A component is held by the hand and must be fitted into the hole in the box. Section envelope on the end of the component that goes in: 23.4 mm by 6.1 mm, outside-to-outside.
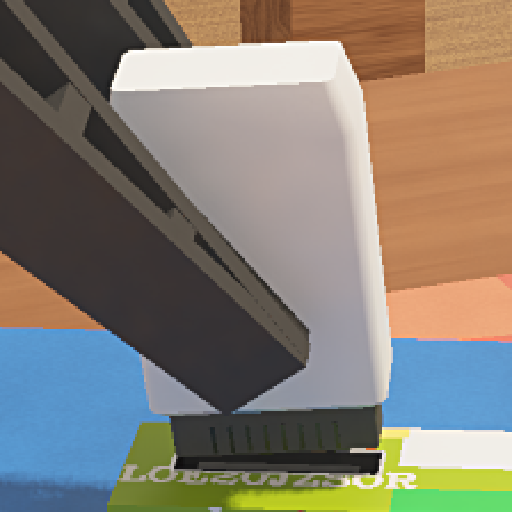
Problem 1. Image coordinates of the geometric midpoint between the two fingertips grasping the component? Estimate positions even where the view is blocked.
[277, 326]
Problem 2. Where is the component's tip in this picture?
[280, 439]
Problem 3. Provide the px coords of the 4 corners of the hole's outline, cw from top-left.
[181, 446], [382, 452], [378, 475], [172, 469]
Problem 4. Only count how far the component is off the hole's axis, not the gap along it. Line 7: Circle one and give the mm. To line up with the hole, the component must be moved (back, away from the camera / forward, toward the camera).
Back, away from the camera, 1 mm
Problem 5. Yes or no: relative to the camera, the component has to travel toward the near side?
No
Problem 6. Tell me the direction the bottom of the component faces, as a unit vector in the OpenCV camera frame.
[0.05, 0.85, 0.52]
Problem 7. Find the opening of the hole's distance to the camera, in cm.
29.5 cm
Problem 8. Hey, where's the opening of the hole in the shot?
[278, 460]
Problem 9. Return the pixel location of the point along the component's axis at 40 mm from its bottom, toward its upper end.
[236, 128]
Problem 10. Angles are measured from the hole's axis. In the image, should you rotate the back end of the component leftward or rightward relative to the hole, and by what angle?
Rightward, 5.7°
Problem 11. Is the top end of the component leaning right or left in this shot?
Left.
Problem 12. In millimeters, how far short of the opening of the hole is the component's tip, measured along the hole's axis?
3 mm
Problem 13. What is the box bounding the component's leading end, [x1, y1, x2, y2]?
[175, 420, 383, 458]
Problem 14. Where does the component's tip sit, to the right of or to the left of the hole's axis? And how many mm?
0 mm
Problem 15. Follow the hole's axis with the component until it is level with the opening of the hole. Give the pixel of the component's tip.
[281, 464]
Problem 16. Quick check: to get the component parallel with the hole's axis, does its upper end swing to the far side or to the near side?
far side
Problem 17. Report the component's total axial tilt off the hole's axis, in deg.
10.1 degrees
